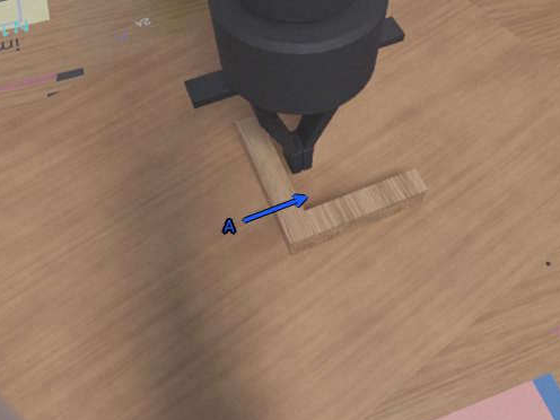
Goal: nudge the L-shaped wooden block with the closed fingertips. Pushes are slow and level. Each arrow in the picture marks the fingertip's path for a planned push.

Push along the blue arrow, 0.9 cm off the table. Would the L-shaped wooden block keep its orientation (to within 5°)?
Yes.
